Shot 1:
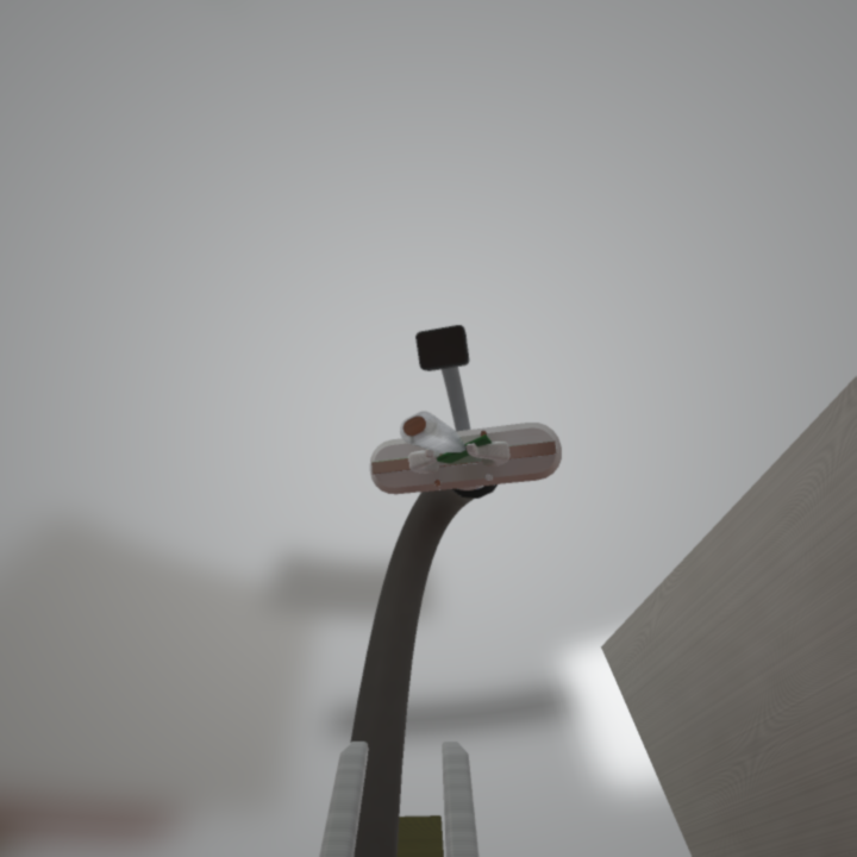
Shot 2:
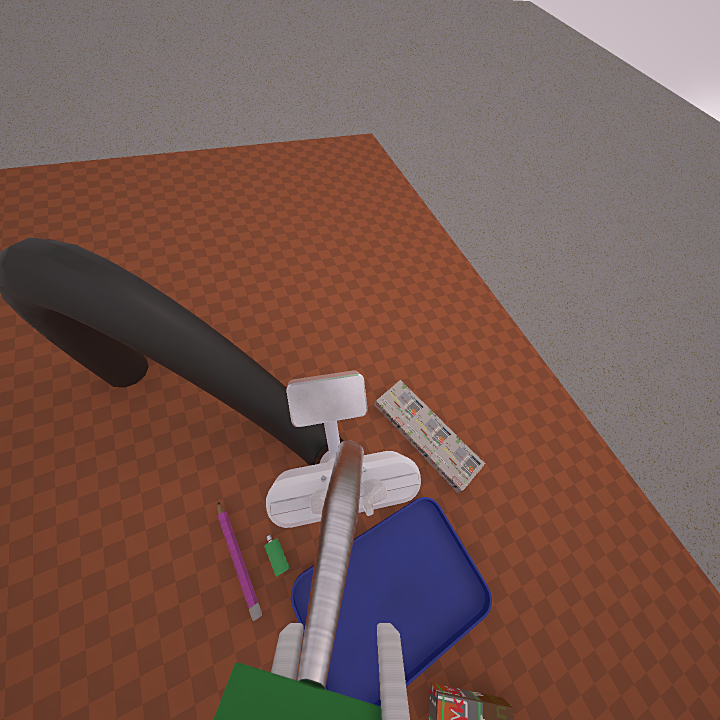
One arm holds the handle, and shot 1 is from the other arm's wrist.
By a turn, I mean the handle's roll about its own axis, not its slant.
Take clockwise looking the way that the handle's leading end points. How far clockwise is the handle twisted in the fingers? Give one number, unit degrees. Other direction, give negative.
+18

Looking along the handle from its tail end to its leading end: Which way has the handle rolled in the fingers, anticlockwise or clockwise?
Clockwise

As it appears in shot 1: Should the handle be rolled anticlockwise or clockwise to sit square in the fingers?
Clockwise

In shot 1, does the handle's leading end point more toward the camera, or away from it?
Toward

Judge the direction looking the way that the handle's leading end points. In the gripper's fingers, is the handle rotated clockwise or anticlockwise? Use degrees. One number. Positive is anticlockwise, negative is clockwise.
-18
